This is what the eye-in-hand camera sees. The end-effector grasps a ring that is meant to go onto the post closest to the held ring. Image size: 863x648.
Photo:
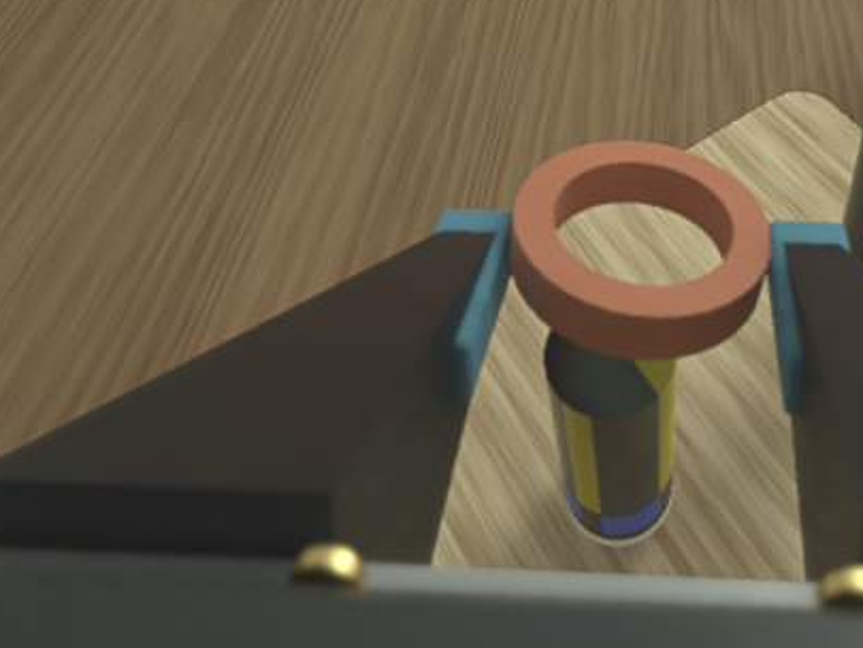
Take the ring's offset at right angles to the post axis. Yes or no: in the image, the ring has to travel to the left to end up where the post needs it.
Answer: Yes
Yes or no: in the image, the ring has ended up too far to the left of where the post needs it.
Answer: No
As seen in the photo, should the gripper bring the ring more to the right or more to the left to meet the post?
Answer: It should bring it more to the left.
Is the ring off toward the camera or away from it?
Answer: away
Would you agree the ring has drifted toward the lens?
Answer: No
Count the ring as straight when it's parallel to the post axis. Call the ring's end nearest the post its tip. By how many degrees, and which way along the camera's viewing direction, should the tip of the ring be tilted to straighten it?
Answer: 15° away from the camera
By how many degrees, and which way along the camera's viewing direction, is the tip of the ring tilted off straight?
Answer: 15° toward the camera
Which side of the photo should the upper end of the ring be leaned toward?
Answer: The left.
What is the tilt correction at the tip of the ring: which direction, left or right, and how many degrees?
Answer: Right, 9°
